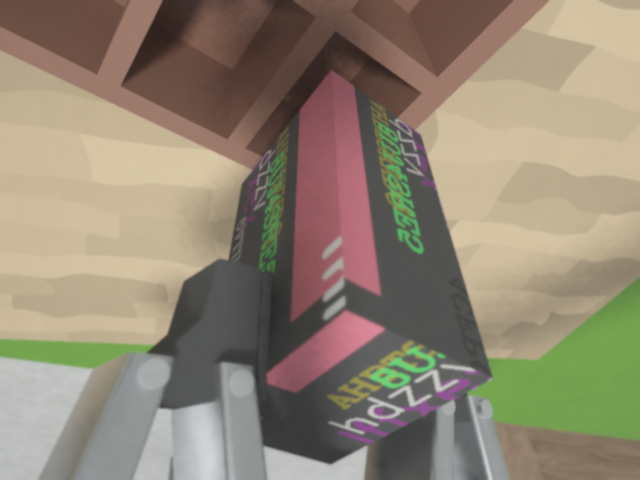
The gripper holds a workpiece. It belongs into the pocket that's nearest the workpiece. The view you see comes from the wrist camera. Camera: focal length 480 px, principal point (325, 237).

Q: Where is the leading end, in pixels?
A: (327, 160)

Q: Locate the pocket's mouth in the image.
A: (330, 121)

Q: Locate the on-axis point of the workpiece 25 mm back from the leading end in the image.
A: (329, 209)

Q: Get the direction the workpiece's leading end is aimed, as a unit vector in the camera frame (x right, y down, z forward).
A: [-0.02, -0.69, 0.72]

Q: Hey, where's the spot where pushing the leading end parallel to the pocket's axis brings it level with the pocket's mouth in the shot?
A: (324, 135)

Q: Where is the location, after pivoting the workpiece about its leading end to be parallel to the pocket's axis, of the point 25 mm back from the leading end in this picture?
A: (335, 214)

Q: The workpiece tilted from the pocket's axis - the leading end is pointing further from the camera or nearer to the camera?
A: further

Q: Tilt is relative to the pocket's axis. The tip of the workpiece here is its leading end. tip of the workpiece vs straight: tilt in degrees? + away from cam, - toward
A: +6°

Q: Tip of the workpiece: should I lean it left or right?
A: Left.

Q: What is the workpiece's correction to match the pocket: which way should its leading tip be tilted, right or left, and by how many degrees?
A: Left, 3 degrees

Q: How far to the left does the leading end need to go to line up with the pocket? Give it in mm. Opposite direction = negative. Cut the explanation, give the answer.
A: -2.9

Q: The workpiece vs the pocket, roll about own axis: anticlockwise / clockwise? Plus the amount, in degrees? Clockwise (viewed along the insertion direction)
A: 0 deg

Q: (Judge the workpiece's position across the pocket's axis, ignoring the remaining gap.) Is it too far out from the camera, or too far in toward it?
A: Too far out from the camera, 5.5 mm.

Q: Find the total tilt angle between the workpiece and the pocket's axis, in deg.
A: 7 deg
